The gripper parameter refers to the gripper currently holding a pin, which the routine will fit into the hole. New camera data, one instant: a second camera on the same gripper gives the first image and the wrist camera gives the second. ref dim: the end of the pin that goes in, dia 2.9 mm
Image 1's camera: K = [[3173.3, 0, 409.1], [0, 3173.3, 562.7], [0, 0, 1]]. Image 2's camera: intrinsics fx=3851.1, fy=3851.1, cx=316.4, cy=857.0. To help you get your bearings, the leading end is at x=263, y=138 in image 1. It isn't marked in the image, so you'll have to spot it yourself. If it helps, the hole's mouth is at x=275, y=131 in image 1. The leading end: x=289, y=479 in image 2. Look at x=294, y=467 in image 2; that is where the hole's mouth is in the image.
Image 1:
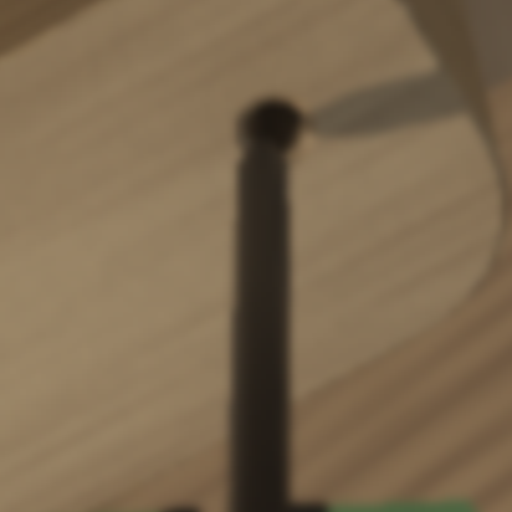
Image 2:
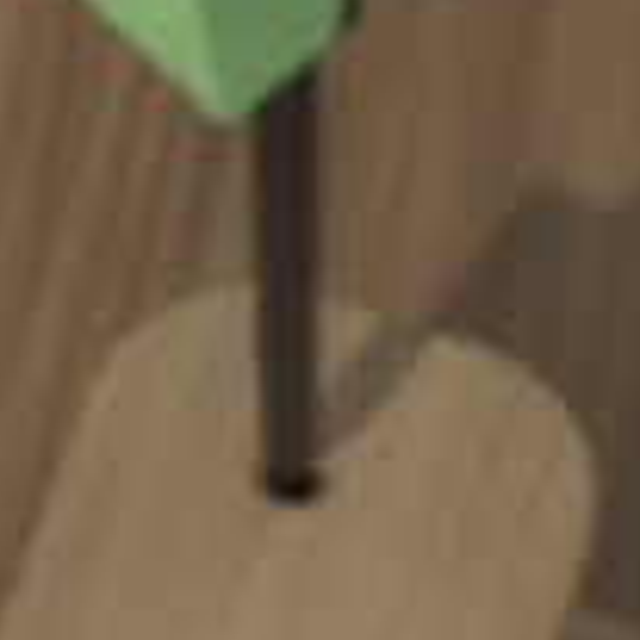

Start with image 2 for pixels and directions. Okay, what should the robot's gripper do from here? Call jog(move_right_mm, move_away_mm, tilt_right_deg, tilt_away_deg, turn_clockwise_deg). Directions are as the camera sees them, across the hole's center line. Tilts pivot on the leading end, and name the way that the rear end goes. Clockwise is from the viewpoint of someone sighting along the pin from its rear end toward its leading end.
jog(0.3, 0.7, 1, 1, 0)
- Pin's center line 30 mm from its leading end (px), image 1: x=260, y=400
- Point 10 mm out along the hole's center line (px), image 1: x=281, y=208
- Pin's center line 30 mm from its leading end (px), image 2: x=284, y=184
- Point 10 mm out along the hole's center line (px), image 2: x=298, y=375
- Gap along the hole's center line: 0.2 mm
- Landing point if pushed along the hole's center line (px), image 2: x=289, y=481
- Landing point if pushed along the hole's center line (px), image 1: x=263, y=137
